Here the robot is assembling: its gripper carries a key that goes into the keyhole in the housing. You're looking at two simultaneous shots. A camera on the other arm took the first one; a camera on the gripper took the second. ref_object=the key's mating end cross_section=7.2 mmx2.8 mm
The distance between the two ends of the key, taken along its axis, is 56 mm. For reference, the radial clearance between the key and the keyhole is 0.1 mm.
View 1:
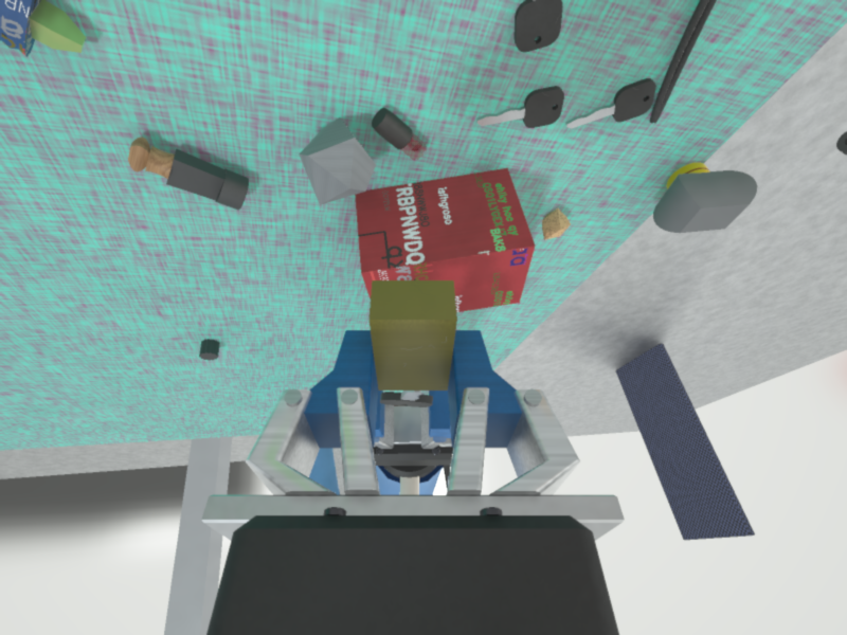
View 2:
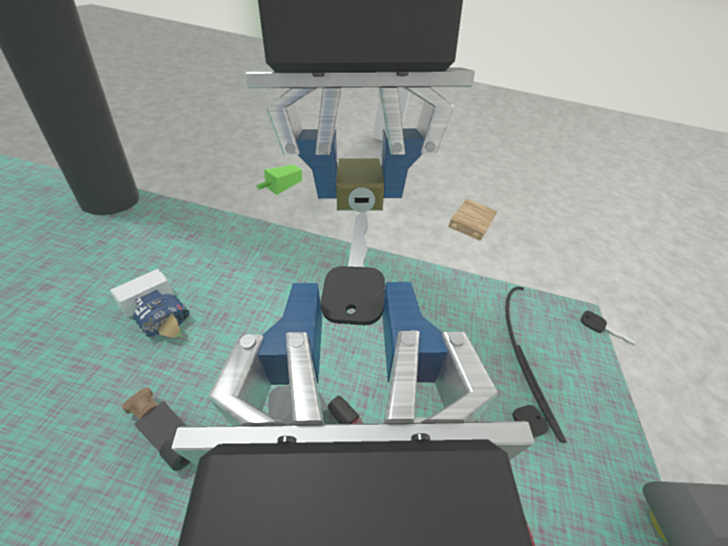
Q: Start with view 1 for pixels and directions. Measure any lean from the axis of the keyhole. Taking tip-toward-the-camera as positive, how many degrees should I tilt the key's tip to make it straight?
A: -21 degrees
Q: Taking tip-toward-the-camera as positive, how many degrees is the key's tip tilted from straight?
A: 21 degrees
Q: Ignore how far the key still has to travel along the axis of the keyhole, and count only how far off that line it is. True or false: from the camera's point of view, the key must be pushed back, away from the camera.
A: False
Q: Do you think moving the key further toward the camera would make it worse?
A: No
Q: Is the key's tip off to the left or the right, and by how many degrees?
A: The right, 7°
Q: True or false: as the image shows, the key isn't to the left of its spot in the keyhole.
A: True
